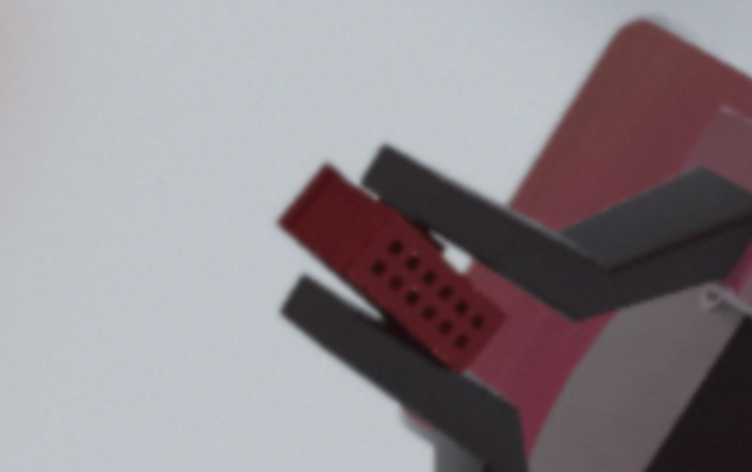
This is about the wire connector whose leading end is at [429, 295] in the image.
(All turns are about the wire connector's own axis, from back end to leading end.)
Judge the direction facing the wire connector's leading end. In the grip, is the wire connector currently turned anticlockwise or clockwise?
clockwise
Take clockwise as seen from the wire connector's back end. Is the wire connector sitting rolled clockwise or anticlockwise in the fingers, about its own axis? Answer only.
anticlockwise
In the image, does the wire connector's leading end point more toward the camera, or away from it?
toward
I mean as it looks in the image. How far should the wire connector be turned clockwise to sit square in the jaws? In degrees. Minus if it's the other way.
-9
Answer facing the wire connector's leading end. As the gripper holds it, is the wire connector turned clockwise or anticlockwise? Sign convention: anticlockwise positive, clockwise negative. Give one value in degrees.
-9
